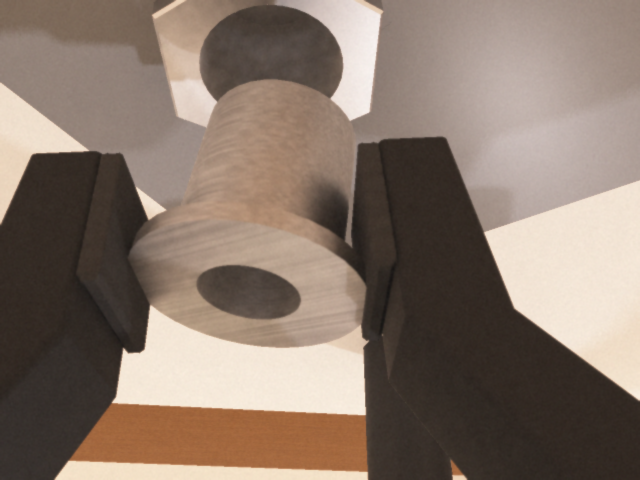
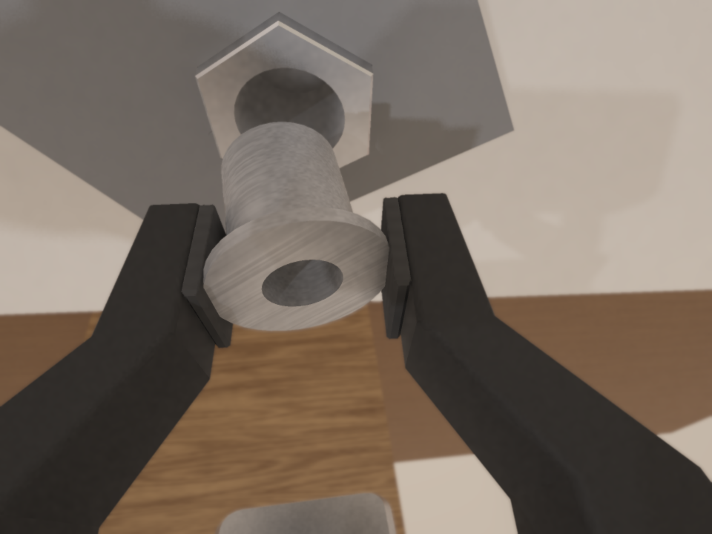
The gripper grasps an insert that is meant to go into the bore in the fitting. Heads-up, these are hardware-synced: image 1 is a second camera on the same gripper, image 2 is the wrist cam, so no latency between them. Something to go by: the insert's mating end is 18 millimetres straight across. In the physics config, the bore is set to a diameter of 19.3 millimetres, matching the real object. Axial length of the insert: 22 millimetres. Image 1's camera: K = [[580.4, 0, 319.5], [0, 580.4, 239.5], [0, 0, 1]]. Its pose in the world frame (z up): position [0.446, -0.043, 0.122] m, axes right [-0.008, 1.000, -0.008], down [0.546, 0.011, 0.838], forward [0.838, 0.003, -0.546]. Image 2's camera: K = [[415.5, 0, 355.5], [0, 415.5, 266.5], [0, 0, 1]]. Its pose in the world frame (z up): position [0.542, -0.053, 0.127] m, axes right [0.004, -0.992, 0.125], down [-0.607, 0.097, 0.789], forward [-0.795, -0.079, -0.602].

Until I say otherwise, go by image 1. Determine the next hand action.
Swing the insert's tail end 10° to the right, pivoting on its leading end. Move the insert 1.1 mm to the left. Then slide it straight in.
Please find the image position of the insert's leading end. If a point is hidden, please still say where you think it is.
[282, 139]
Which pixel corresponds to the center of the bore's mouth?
[272, 69]
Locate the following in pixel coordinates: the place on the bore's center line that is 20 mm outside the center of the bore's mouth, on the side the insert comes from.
[274, 182]
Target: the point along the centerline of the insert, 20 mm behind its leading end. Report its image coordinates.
[252, 278]
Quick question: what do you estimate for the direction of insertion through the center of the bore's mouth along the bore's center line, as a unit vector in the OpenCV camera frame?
[-0.06, -0.82, 0.58]
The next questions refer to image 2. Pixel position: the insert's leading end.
[280, 171]
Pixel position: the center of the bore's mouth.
[290, 120]
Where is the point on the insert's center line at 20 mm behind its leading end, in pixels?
[300, 272]
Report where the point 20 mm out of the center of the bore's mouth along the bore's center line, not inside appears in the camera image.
[286, 202]
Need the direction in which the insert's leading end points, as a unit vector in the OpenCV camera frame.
[-0.23, -0.80, 0.56]
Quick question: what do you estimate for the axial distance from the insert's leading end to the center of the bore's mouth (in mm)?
13.1 mm
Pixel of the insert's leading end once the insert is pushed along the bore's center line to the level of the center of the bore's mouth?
[284, 120]
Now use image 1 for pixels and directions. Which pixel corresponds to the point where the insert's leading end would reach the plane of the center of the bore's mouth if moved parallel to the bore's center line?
[280, 69]
